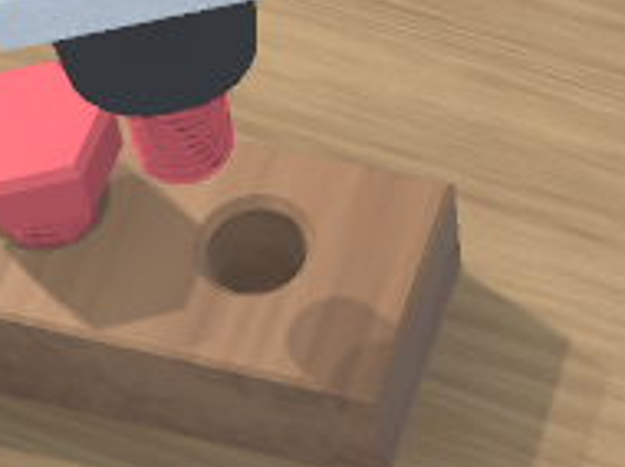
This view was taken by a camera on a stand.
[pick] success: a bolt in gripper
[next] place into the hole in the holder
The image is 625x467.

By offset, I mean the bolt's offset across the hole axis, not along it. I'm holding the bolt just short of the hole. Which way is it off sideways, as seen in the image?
Left.
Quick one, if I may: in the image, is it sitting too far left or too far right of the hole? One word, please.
left
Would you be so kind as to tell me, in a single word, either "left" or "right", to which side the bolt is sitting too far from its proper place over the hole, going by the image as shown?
left
